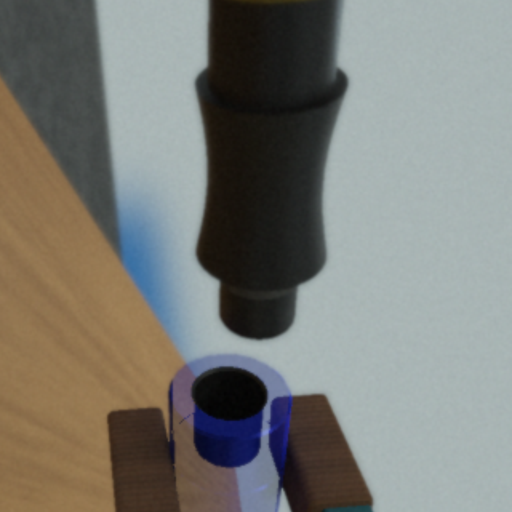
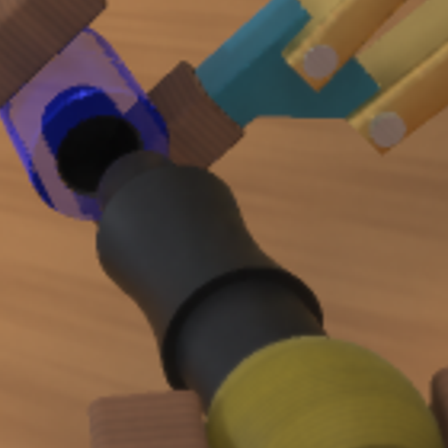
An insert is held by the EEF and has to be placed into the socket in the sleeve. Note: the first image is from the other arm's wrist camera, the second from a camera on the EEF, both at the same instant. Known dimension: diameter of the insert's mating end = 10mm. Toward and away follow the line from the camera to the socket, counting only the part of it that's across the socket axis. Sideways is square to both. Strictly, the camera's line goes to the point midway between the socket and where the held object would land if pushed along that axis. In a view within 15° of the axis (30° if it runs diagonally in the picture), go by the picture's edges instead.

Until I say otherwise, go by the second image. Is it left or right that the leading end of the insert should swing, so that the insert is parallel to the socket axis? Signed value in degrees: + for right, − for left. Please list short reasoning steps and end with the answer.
Leading end at (138, 189)
30 mm back along its center line: (231, 324)
If it were straight, that would be at (223, 326)
The difference has a component of 7.3 px right
At about 10.51 px/mm, that's 7.3 / 10.51 = 0.7 mm
Its tail end leans asin(0.7 / 30) = 1° that way, so its leading end points left
Answer: 1
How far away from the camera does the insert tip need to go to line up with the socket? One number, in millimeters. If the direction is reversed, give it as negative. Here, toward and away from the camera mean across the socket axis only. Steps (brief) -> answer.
The second image: leading end at (138, 189), socket at (100, 156)
The first image: leading end at (256, 316), socket at (229, 392)
Let g be the gap along the axis, d the offset away from the second image's camera, and s the offset to the right in the second image
s ≈ 1.9 mm
In the second image it looks 5.3 mm out along the axis: 0.49 g + 0.87 d - 0.01 s = 5.3
In the first image it looks 10.3 mm out along the axis: 0.71 g + 0.03 d - 0.71 s = 10.3
Solving: g = 16.5 mm, d = -3.2 mm
Answer: 3.2
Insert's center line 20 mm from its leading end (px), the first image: (263, 187)
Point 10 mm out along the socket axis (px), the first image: (231, 341)
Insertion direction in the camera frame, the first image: [0.08, 0.80, 0.59]
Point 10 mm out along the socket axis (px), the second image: (121, 192)
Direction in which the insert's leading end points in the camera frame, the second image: [-0.22, -0.42, 0.88]
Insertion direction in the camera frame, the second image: [-0.19, -0.42, 0.89]
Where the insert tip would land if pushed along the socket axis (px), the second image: (101, 129)
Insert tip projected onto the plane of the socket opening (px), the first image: (250, 403)
